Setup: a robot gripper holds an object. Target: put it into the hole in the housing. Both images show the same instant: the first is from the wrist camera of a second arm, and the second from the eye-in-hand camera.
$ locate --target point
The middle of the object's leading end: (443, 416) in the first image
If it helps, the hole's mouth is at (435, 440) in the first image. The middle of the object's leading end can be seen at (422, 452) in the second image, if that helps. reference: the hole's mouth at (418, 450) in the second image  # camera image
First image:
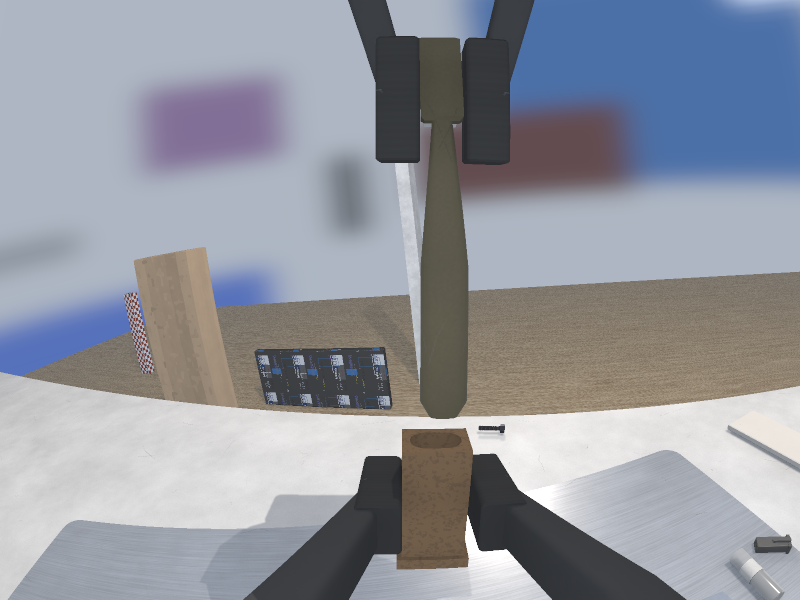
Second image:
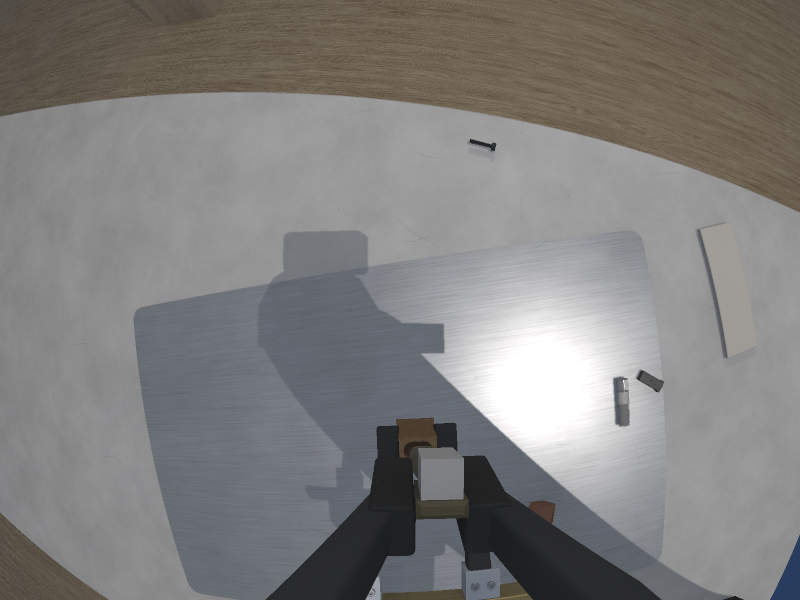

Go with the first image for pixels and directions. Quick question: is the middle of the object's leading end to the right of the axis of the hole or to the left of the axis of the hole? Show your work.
Leading end at (443, 416), hole at (435, 440)
Gap along the axis ≈ 6.6 mm
Pushed straight in, it lands at (442, 438)
Its miss has a component of 6.3 px to the right
Scale that way ≈ 3.89 px/mm
Offset = 6.3 / 3.89 = 1.6 mm
Answer: right
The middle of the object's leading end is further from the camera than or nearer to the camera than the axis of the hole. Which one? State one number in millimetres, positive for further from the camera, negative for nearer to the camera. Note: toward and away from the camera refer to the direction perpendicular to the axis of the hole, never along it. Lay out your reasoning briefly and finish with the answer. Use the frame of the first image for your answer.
The first image: leading end at (443, 416), hole at (435, 440)
The second image: leading end at (422, 452), hole at (418, 450)
Let g be the gap along the axis, d the offset away from the first image's camera, and s the offset to the right in the first image
s ≈ 1.6 mm
In the first image it looks 6.1 mm out along the axis: 0.88 g + 0.48 d = 6.1
In the second image it looks 1.3 mm out along the axis: 0.26 g - 0.94 d + 0.21 s = 1.3
Solving: g = 6.5 mm, d = 0.8 mm
Answer: 0.8
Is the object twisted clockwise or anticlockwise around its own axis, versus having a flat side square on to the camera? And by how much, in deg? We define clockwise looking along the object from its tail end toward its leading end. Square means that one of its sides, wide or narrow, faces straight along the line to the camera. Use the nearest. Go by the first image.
4° anticlockwise
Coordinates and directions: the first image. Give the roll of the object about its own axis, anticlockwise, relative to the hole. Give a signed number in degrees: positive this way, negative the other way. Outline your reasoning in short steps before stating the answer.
Across its leading end, its midline runs from (429, 416) to (456, 416)
Matched to the hole, that would run from (429, 416) to (456, 415)
So it's rolled about 2° clockwise
Answer: -2
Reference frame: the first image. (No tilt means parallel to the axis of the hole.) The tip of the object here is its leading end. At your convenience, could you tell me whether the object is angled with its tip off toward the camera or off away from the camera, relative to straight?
Toward
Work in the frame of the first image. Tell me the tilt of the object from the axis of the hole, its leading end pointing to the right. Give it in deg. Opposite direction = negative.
1
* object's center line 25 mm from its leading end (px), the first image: (444, 317)
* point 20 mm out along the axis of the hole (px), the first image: (438, 367)
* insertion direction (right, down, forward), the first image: [0.00, 0.99, 0.17]
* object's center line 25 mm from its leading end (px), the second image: (425, 460)
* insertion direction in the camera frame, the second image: [0.00, 0.10, 0.99]
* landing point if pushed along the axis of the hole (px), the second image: (421, 448)
